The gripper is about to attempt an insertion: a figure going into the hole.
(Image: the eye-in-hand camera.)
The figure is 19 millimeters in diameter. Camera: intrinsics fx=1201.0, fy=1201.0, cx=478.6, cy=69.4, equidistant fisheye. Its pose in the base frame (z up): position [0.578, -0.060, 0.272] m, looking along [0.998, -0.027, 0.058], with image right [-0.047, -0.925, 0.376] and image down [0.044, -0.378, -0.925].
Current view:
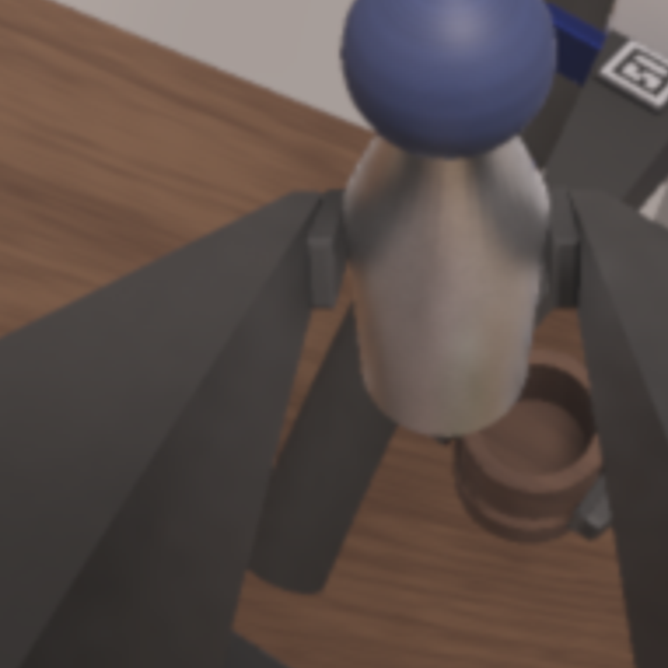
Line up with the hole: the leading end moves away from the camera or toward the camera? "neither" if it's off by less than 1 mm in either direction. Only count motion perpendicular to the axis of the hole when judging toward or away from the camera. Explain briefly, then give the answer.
Leading end at [444, 362], hole at [538, 418]
Gap along the axis ≈ 55.3 mm
Pushed straight in, it lands at [450, 486]
Its miss has a component of 74.0 px toward the camera
Scale that way ≈ 5.94 px/mm
Offset = 74.0 / 5.94 = 12.5 mm
=> away

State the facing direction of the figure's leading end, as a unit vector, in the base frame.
[0.79, -0.24, -0.57]

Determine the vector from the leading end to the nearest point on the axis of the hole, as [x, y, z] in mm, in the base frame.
[5.6, -9.6, 14.2]

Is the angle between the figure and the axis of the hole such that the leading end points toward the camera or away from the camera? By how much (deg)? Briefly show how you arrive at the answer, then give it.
If it were straight, the figure would be seen about 21° from end-on
It's seen about 27° from end-on
Its back end leans 27 - 21 = 6° away from the camera, so its leading end points toward the camera
=> 6° toward

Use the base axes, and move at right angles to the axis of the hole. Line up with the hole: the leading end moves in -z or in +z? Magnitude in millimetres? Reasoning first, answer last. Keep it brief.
Move right ≈ 13.1 mm, along [-0.08, -0.95, 0.31]
Move away from the camera ≈ 12.5 mm, along [0.53, 0.22, 0.82]
z: 13.1 × 0.31 + 12.5 × 0.82 = 14.3 mm
=> 14.3 mm +z

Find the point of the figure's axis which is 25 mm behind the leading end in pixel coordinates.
[445, 248]

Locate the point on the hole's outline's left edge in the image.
[478, 414]

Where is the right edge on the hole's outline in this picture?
[597, 422]

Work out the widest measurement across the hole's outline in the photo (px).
119

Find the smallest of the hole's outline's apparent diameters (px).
111

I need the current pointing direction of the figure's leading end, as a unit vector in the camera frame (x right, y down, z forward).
[-0.03, 0.65, 0.76]

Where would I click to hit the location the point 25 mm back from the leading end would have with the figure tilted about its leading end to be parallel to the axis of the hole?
[440, 271]
